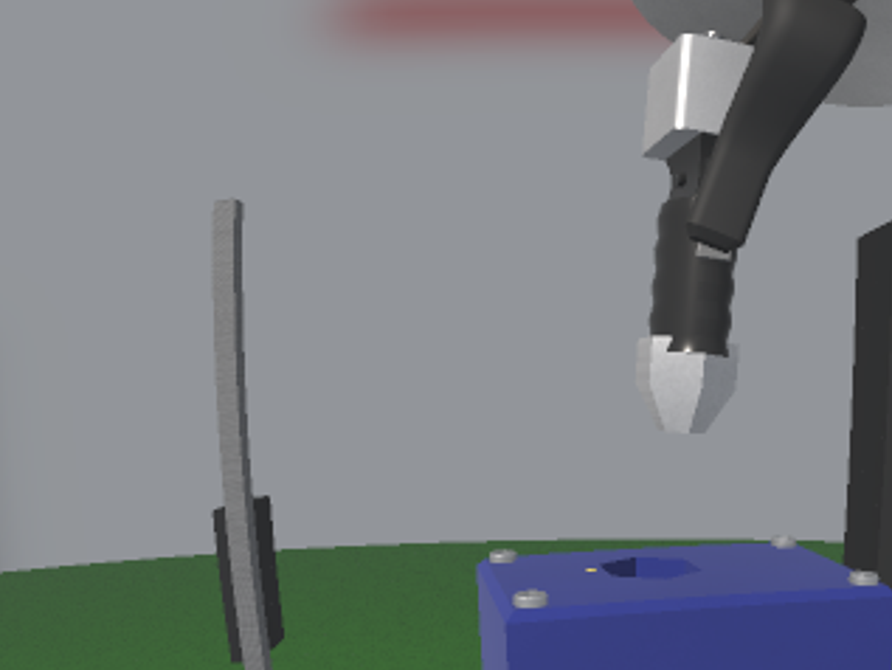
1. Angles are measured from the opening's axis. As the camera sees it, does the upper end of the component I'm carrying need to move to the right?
No

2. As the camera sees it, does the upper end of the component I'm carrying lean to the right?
Yes

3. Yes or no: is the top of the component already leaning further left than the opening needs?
no

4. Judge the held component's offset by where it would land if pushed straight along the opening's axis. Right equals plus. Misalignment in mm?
6.3 mm
